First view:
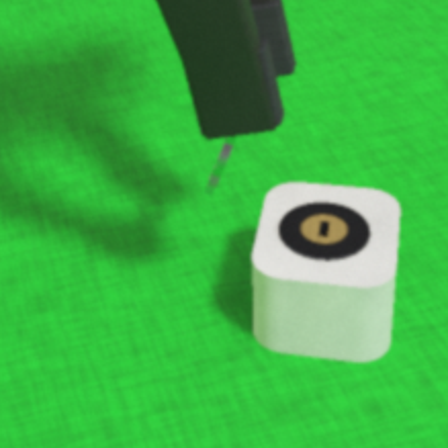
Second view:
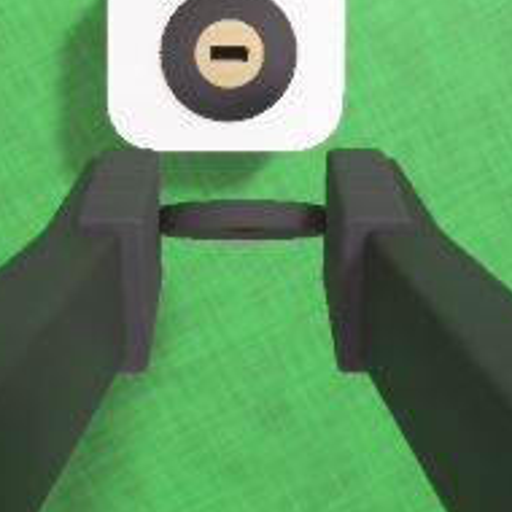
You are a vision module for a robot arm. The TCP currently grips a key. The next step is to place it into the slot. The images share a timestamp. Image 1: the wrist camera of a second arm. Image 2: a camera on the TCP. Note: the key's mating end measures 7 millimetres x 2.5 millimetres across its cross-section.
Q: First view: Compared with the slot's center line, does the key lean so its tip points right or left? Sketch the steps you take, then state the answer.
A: Tip at x=208, y=192
10 mm back along its center line: x=220, y=165
If it were straight, that would be at x=207, y=164
The difference has a component of 12.2 px right
At about 3.5 px/mm, that's 12.2 / 3.5 = 3.5 mm
Its tail end leans asin(3.5 / 10) = 20° that way, so its tip points left
=> Left
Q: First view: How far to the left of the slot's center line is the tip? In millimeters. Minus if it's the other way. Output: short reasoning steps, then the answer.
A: Tip at x=208, y=192, slot at x=324, y=228
Gap along the axis ≈ 10.9 mm
Pushed straight in, it lands at x=209, y=222
Its miss has a component of 114.2 px left
Scale that way ≈ 3.44 px/mm
Offset = 114.2 / 3.44 = 33.2 mm
=> +33.2
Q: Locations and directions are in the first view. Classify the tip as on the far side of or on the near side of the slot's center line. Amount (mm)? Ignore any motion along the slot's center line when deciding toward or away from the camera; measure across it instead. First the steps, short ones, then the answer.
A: Tip at x=208, y=192, slot at x=324, y=228
Gap along the axis ≈ 10.9 mm
Pushed straight in, it lands at x=209, y=222
Its miss has a component of 5.5 px to the far side
Scale that way ≈ 2.11 px/mm
Offset = 5.5 / 2.11 = 2.6 mm
=> Far side, 2.6 mm
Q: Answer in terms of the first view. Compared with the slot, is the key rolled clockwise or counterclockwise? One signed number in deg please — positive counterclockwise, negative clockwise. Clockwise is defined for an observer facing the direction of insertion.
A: 0
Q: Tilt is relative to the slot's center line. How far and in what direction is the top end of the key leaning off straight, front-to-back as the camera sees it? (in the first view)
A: 3° away from the camera
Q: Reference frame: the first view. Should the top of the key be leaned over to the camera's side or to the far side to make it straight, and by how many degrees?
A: To the camera's side, 3 degrees.
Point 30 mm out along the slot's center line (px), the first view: x=326, y=143
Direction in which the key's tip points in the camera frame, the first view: [-0.28, 0.82, 0.50]
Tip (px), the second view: x=242, y=240
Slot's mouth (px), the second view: x=229, y=53
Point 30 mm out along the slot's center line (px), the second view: x=246, y=66
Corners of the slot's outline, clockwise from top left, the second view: x=210, y=46, x=248, y=46, x=248, y=61, x=210, y=60
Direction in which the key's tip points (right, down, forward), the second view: [0.00, 0.28, 0.96]
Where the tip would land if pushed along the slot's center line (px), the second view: x=236, y=224
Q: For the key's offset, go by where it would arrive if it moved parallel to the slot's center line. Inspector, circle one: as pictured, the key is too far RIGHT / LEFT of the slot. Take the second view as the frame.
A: Right
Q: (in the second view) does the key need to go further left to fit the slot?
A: yes
